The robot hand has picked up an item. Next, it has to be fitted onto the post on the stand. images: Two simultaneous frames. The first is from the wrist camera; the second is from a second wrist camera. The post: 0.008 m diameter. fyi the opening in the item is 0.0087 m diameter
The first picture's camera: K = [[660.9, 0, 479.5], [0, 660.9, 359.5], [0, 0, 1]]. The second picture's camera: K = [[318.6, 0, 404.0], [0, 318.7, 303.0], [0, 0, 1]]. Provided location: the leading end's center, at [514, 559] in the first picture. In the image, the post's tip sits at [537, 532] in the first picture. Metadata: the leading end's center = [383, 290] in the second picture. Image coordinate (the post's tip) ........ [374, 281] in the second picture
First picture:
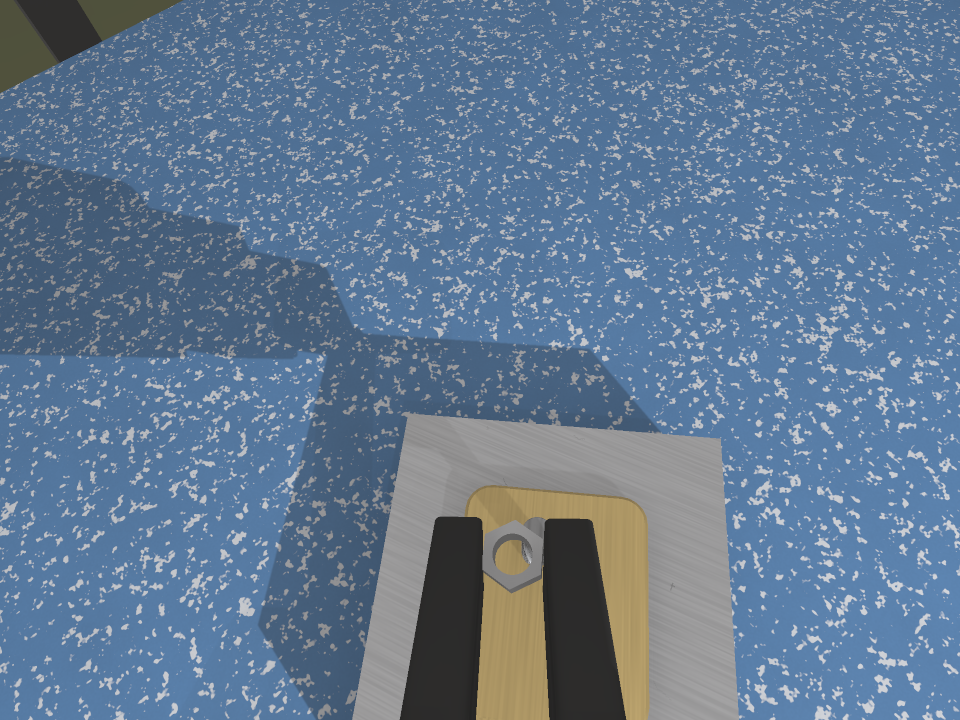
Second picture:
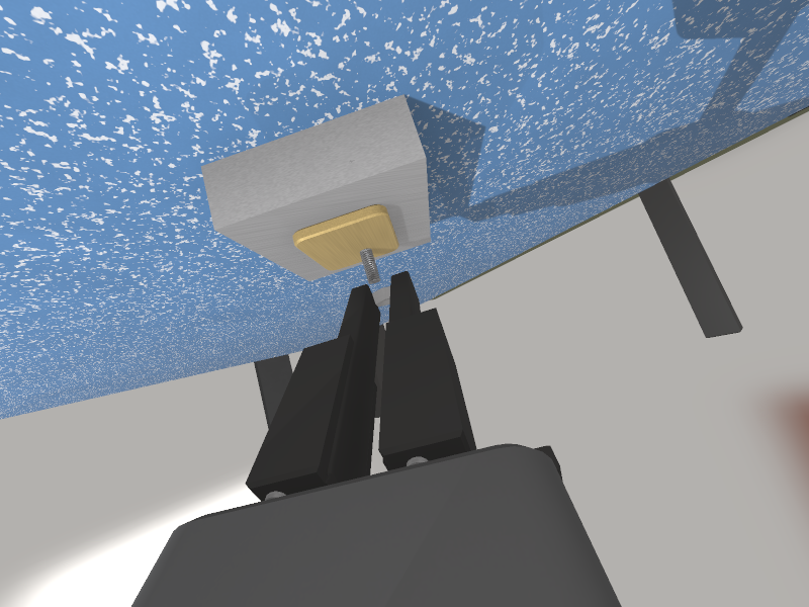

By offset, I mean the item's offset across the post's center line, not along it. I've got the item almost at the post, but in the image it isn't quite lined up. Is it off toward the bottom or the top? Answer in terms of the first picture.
bottom

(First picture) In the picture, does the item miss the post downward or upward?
It misses downward in the picture.

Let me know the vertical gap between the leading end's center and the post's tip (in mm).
9.1

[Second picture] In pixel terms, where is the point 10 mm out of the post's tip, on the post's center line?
[379, 297]

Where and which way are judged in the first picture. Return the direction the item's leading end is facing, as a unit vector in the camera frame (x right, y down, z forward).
[0.11, 0.44, 0.89]

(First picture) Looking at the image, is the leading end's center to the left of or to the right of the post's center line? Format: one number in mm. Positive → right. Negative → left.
-5.7

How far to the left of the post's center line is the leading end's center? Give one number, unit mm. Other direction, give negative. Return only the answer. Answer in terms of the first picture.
5.7

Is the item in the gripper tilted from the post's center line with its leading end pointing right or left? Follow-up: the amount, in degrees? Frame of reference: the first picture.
2.9° right

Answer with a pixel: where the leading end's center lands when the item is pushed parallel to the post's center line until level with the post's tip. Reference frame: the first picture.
[515, 568]

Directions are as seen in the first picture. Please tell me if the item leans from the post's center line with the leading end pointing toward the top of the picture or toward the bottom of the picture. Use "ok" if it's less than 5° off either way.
ok

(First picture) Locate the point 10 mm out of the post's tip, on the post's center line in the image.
[538, 521]

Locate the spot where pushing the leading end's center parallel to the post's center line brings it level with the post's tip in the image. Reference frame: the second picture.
[379, 276]

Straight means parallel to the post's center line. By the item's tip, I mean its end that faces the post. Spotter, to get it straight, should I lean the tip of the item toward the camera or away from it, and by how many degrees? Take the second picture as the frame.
Toward the camera, 3.5°

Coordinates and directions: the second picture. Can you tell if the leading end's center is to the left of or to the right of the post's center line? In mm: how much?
3.6 mm right

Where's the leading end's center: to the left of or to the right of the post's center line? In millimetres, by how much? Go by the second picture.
3.6 mm right
